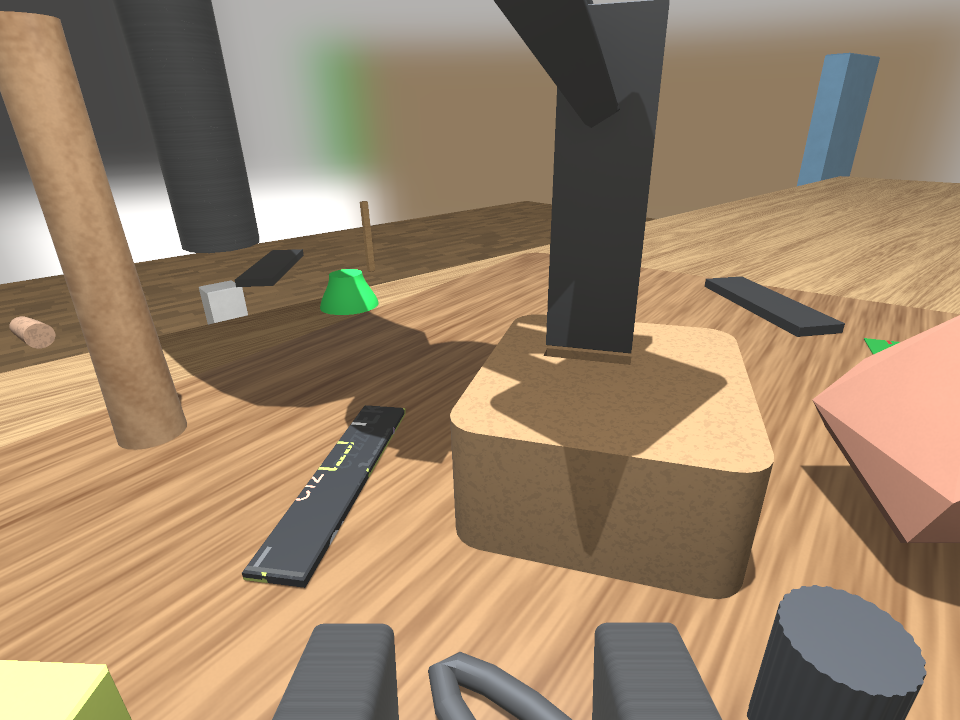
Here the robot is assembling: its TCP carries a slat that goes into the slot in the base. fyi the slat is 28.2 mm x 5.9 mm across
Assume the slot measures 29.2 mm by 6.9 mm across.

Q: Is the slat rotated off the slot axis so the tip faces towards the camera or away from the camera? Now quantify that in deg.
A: 2.9° towards
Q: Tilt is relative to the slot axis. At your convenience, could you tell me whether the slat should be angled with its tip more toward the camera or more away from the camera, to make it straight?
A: Away
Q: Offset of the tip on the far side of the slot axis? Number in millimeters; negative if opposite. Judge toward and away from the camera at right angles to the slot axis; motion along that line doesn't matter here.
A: -1
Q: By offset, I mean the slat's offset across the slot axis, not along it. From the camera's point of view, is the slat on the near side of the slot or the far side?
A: The near side.
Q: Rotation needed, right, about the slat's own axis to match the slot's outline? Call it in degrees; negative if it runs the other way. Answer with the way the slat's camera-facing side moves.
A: 0.0
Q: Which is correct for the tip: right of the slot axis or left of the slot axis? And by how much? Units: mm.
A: 0 mm
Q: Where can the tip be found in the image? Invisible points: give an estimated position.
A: (588, 346)
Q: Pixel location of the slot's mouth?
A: (587, 356)
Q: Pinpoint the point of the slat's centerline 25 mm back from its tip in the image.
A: (594, 273)
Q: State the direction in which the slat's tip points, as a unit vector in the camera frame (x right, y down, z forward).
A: [0.01, 0.93, 0.37]
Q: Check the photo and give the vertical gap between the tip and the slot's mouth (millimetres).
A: 4
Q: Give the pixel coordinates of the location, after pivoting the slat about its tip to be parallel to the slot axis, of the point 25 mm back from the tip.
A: (593, 274)
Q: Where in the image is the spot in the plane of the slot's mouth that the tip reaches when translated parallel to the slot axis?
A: (587, 357)
